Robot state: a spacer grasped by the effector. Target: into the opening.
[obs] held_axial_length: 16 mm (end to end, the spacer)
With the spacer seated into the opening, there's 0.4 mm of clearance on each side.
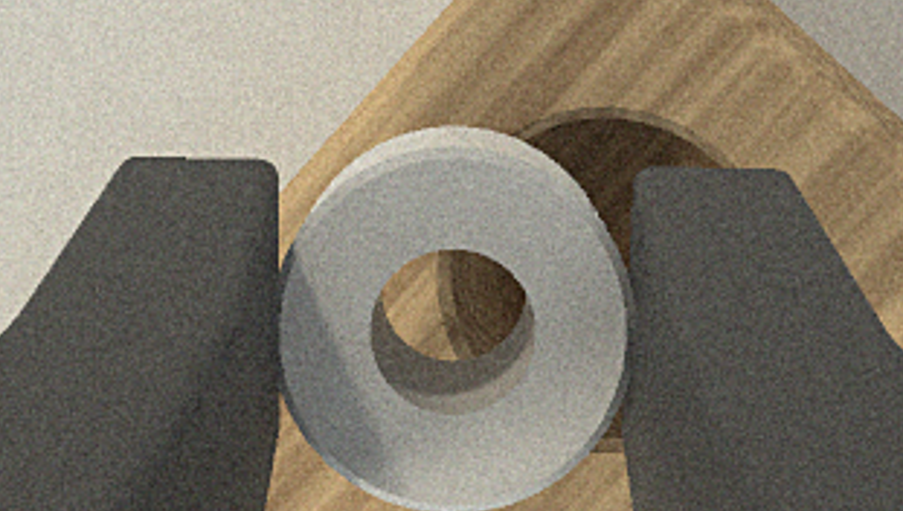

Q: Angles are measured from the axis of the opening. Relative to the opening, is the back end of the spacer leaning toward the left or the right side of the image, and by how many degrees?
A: Toward the right side, 12 degrees

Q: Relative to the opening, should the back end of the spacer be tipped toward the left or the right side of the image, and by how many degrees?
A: Toward the left side, 12 degrees

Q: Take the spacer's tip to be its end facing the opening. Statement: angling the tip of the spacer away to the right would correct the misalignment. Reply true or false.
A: true

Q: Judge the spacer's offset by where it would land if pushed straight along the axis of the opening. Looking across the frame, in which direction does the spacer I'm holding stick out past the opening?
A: To the left.

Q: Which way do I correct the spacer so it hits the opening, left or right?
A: right

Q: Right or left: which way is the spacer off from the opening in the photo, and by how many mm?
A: Left, 8.7 mm
